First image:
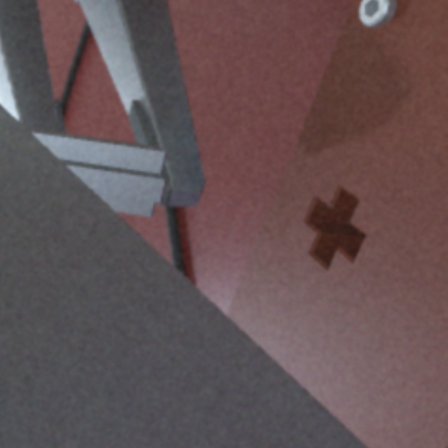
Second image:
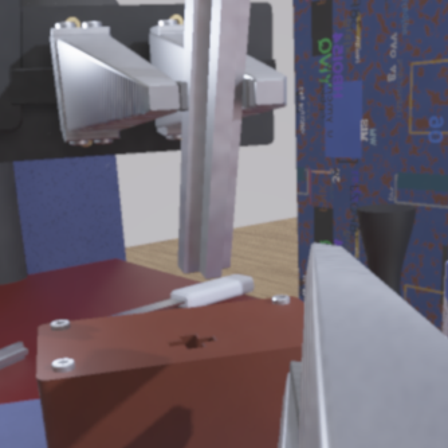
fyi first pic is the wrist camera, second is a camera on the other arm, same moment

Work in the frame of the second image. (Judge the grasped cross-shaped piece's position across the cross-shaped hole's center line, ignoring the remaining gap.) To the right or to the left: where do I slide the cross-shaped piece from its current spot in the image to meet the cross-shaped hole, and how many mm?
To the left, 3.7 mm
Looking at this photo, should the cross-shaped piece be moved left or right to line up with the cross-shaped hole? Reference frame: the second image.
It should be moved left.
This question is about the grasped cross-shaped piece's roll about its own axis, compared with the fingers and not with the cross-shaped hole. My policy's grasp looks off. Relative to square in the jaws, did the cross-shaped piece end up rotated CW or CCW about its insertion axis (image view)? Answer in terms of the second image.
CCW
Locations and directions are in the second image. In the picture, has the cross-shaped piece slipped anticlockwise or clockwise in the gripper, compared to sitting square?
anticlockwise
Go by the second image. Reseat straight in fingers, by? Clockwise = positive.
+9°
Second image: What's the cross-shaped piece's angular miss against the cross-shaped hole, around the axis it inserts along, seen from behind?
10 degrees counterclockwise
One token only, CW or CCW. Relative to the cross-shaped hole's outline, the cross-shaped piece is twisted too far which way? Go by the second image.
CCW
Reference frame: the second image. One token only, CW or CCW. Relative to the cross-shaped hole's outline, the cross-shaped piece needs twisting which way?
CW
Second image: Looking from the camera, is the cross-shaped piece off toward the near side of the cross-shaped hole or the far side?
Near side
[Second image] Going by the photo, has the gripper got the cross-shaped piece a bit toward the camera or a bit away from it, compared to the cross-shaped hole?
A bit toward the camera, 12.1 mm.
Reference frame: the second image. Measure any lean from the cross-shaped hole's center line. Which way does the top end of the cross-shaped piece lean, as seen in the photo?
Right
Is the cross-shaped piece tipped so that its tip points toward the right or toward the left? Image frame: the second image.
Its tip points toward the left.
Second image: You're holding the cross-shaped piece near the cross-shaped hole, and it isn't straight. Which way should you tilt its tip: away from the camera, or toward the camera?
toward
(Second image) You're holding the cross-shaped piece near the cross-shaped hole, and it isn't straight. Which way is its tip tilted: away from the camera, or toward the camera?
away
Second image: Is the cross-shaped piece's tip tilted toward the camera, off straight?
No.
